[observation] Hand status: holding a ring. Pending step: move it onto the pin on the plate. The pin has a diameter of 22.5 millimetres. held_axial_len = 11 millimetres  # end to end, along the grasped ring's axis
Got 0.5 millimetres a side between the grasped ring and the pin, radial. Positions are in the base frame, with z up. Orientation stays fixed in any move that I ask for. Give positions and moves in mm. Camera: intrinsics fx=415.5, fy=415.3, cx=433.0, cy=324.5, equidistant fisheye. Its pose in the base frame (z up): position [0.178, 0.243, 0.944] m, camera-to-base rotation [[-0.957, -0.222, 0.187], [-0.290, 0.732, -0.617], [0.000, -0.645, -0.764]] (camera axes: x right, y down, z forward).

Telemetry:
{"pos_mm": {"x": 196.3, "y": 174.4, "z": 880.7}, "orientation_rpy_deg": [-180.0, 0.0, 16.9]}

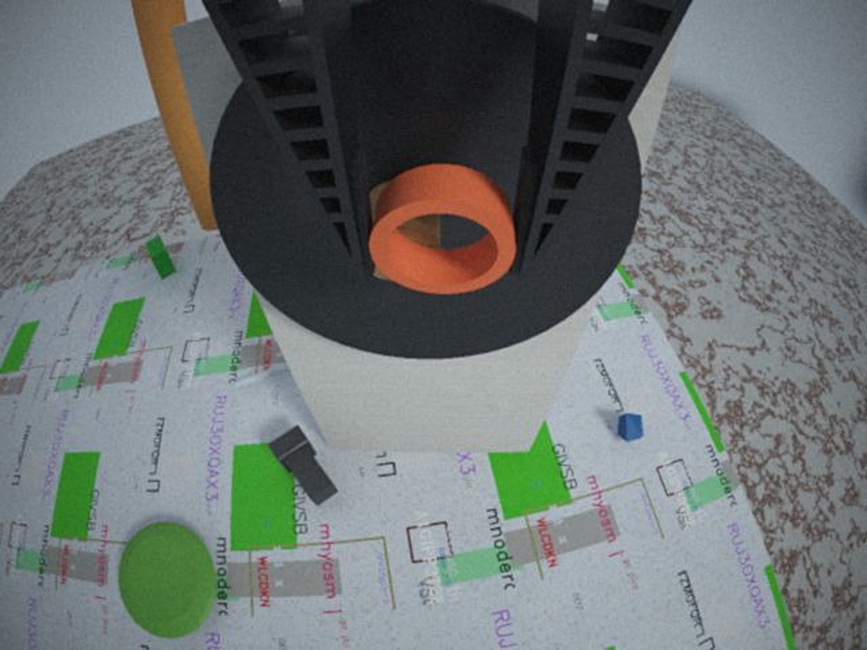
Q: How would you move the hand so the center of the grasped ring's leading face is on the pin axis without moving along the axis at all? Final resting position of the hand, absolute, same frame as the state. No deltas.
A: {"x": 207.6, "y": 177.7, "z": 866.7}
